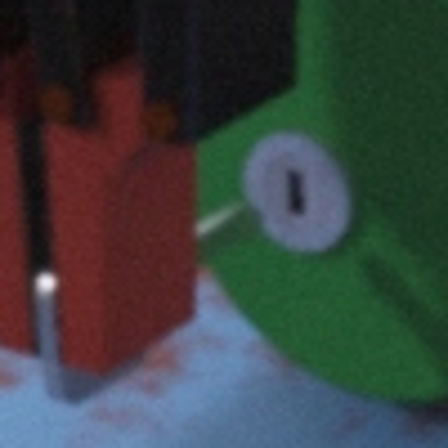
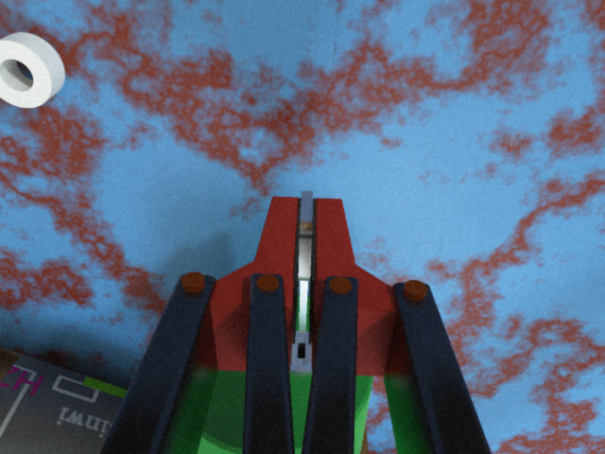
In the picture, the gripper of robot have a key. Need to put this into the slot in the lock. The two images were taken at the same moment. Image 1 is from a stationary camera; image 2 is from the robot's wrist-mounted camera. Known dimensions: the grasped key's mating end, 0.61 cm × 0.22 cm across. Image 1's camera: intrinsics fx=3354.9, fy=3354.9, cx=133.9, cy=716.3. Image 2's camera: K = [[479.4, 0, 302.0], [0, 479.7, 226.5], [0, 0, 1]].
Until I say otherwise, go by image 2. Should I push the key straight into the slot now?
Yes. It's lined up and straight, so slide it straight in.
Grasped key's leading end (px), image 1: (256, 215)
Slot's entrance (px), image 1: (296, 193)
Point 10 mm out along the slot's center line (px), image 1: (256, 217)
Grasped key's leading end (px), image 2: (302, 330)
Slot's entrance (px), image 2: (301, 350)
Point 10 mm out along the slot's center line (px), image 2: (302, 330)
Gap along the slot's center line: 1.00 cm
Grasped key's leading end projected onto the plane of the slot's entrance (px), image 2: (301, 351)
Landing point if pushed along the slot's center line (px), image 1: (296, 191)
